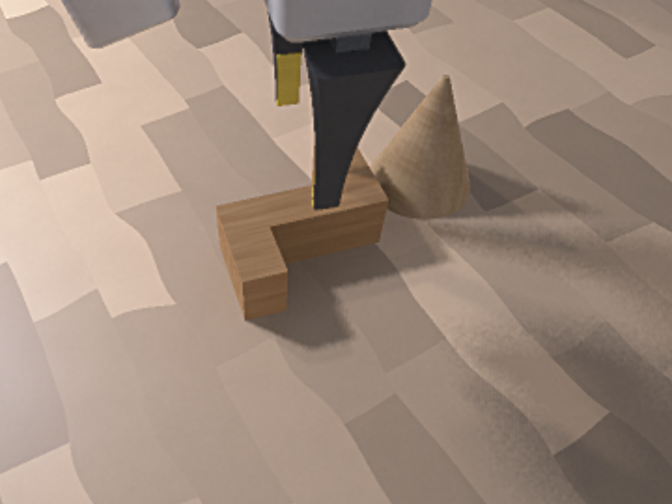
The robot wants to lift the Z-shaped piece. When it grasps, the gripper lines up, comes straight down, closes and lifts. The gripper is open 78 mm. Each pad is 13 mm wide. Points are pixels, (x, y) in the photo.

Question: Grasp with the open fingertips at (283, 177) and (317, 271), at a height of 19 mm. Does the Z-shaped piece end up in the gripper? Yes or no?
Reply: Yes
